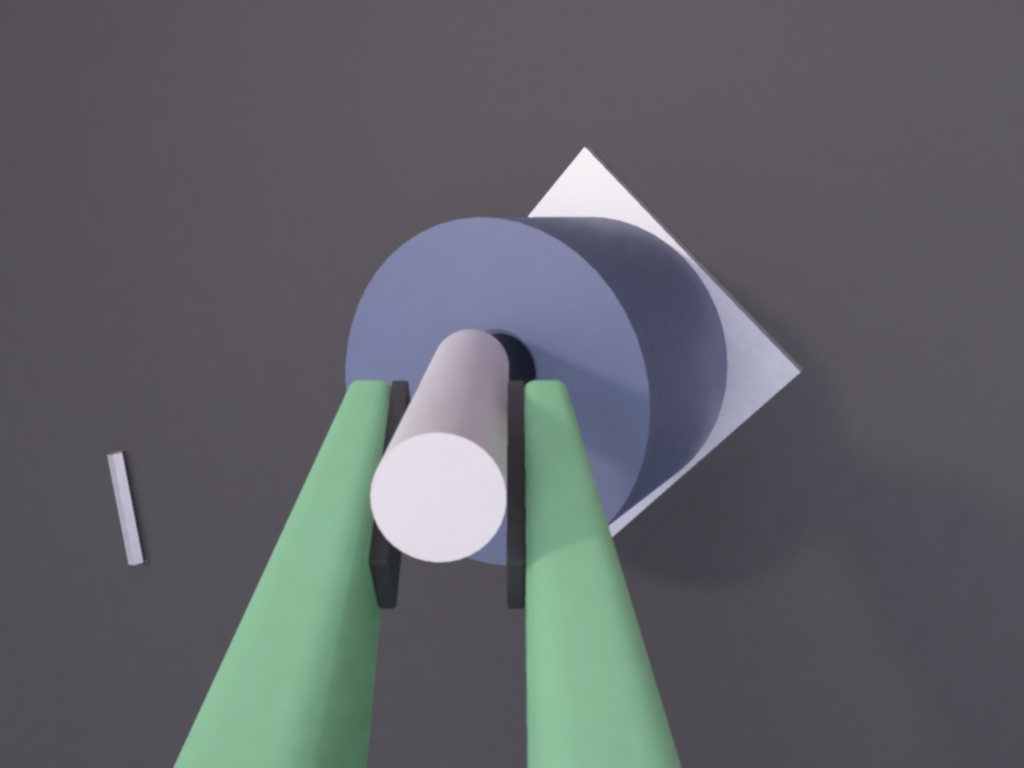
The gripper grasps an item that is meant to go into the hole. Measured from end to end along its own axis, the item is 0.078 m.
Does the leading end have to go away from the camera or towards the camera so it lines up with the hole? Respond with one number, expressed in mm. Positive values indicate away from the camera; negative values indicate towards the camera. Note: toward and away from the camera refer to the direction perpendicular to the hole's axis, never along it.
1.3

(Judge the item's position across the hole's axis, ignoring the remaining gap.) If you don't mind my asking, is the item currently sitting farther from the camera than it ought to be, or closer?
closer

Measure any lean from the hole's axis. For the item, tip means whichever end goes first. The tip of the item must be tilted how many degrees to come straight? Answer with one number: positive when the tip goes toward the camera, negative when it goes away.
+28°

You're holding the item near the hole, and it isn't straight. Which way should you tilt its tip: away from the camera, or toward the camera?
toward

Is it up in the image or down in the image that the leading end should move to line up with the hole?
Down

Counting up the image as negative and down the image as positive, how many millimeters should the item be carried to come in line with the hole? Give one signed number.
+2.7 mm

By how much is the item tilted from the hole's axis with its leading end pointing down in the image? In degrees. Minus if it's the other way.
-10
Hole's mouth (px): [499, 372]
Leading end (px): [471, 366]
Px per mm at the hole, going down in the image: 4.8
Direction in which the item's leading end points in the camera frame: [0.00, -0.20, 0.98]
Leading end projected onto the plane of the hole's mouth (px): [500, 358]
